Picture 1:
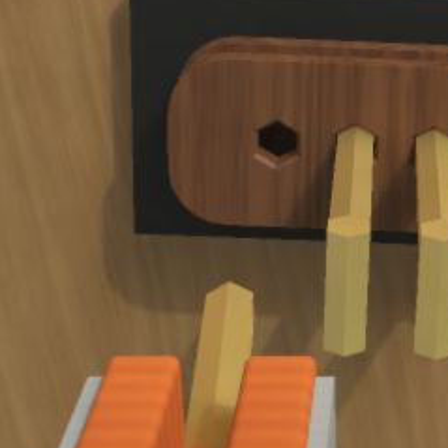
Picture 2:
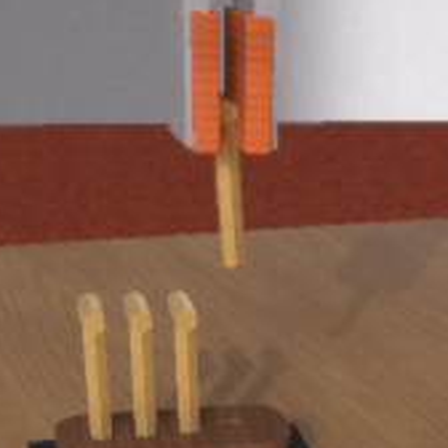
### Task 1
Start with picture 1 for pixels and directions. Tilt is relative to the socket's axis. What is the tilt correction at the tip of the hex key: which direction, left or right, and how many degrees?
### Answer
Right, 3.0°
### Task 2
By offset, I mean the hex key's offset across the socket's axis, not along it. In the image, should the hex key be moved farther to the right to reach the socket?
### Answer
Yes
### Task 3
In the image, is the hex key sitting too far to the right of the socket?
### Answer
No
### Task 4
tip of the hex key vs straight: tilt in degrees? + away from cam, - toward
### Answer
+4.1°
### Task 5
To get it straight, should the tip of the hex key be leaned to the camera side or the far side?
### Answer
Lean it 4.1° to the camera side.
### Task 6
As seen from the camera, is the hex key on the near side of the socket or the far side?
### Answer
far
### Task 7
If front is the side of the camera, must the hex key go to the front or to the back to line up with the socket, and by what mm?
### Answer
To the front, 0.9 mm.
